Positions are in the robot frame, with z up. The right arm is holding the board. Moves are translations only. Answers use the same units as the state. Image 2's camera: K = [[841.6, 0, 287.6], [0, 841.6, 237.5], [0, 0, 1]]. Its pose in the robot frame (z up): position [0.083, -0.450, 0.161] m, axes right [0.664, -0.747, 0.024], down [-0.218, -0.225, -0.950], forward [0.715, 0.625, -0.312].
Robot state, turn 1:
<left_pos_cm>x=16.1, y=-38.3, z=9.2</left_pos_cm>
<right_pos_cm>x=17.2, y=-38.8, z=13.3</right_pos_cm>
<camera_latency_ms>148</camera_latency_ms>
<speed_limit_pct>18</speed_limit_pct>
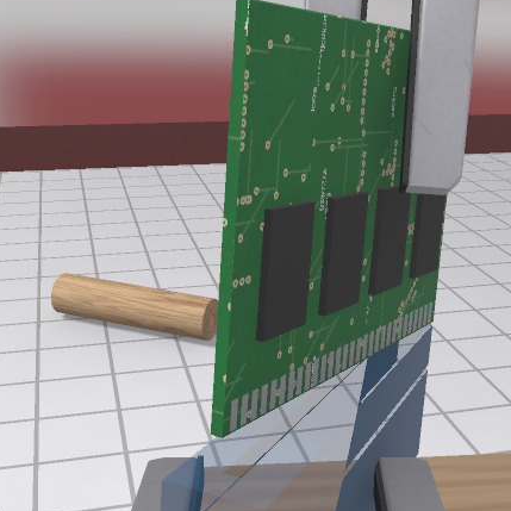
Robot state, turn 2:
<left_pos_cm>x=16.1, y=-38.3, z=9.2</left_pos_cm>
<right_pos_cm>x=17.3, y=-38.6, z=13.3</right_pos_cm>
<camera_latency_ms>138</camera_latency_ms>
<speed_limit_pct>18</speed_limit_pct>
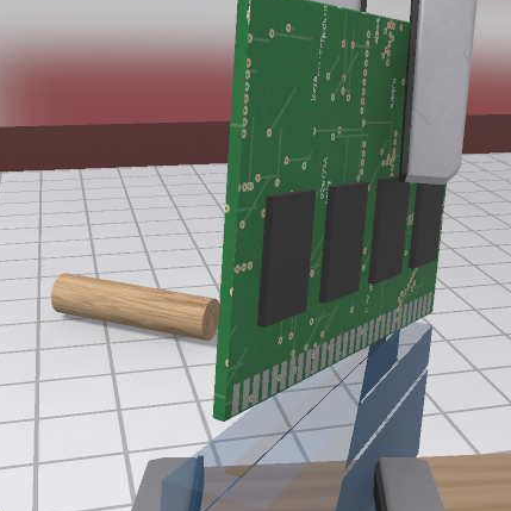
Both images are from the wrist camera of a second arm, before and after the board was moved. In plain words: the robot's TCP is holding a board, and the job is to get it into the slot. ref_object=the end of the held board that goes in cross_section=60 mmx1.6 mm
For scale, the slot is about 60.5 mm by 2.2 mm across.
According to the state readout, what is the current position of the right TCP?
x=17.3, y=-38.6, z=13.3
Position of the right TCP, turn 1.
x=17.2, y=-38.8, z=13.3
